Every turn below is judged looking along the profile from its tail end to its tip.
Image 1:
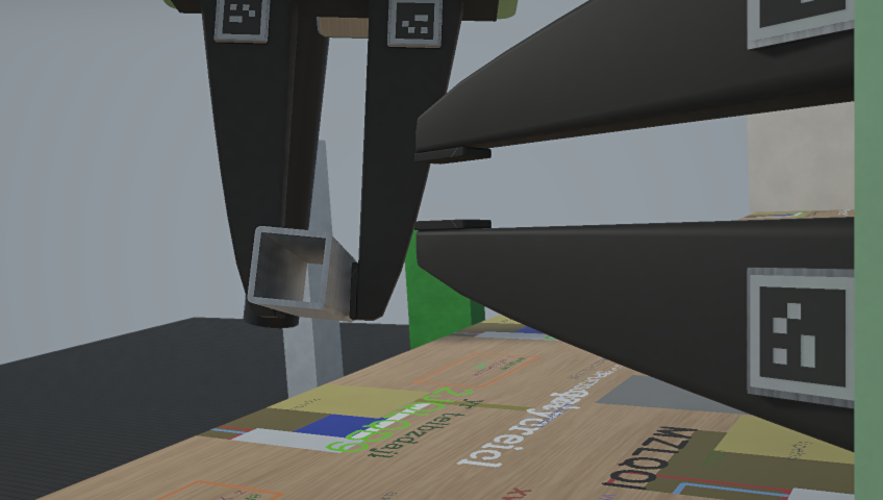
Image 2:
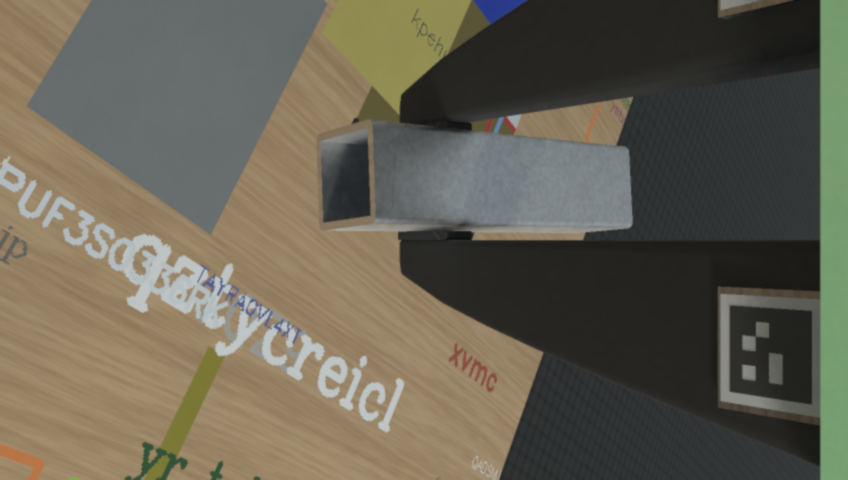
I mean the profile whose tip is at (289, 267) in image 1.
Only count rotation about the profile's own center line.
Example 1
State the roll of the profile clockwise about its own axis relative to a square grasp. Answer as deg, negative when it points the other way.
-4
